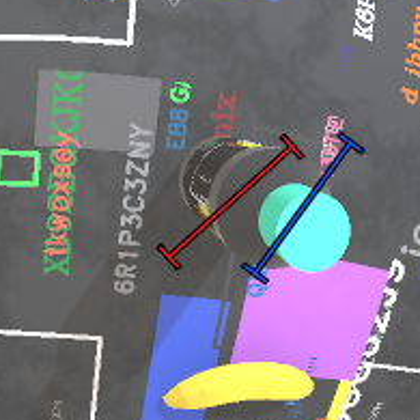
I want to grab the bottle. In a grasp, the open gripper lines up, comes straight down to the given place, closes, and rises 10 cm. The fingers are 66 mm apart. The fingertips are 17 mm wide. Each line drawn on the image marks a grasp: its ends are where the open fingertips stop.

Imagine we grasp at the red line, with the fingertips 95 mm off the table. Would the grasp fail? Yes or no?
Yes
